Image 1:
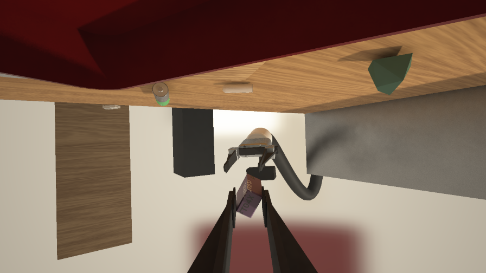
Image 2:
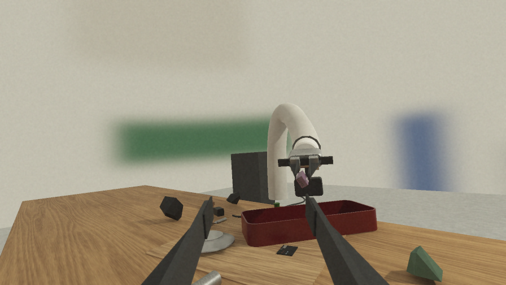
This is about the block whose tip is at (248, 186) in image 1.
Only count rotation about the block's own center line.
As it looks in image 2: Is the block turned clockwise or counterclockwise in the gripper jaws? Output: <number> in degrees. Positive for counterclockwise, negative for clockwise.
28.7
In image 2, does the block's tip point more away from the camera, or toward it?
toward
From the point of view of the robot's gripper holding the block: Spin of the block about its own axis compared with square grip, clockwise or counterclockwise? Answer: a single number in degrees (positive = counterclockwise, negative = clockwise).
-28.7
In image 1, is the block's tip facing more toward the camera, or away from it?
away
